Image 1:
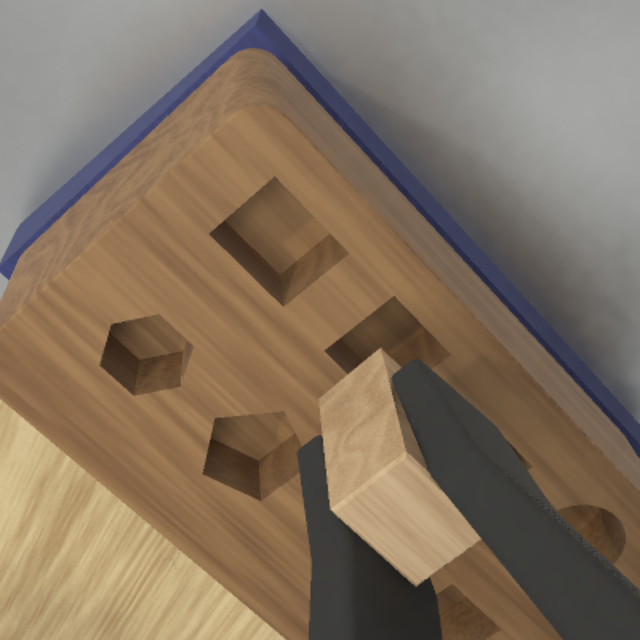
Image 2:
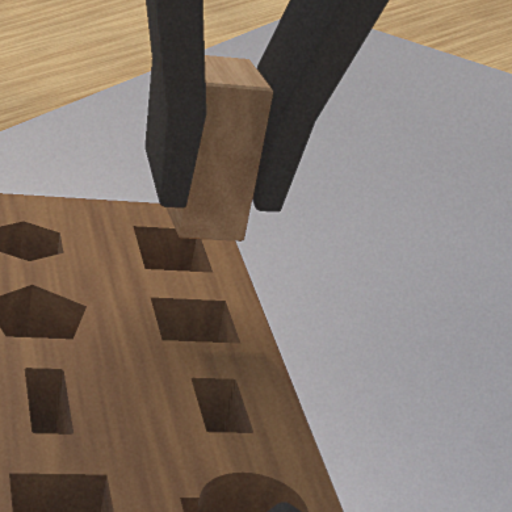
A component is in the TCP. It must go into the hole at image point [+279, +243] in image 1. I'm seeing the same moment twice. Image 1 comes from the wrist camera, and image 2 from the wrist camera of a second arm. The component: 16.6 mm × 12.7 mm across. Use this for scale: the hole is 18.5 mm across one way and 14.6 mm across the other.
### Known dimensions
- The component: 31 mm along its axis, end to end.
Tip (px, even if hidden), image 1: (385, 406)
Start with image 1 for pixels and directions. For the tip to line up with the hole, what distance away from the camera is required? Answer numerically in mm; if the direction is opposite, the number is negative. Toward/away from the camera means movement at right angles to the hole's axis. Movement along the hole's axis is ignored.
-22.0
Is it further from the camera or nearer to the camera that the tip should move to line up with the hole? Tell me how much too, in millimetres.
Nearer, 22.0 mm
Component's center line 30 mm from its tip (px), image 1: (410, 519)
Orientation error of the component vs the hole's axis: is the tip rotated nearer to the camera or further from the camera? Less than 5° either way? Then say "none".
none
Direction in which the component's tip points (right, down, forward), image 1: [0.07, -0.39, 0.92]
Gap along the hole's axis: 20.2 mm
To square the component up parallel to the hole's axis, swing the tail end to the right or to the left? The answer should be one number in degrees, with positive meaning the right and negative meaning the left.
+1
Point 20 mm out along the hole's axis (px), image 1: (285, 295)
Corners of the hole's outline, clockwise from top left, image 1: (208, 233), (274, 176), (349, 253), (283, 307)
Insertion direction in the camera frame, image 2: [-0.17, 0.87, 0.46]
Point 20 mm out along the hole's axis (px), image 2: (186, 165)
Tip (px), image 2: (201, 221)
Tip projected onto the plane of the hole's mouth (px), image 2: (185, 310)
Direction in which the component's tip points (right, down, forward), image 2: [-0.17, 0.90, 0.41]
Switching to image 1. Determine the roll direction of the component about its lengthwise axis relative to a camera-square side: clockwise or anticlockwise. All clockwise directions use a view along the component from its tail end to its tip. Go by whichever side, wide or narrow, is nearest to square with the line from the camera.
Anticlockwise
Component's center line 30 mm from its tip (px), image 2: (228, 74)
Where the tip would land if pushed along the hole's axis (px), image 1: (369, 344)
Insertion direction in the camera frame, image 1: [0.03, -0.44, 0.90]
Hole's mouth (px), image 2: (172, 248)
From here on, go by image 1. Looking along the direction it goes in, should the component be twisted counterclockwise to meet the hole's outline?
No.
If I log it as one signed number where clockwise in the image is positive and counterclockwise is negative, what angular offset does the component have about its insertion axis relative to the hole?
-2°
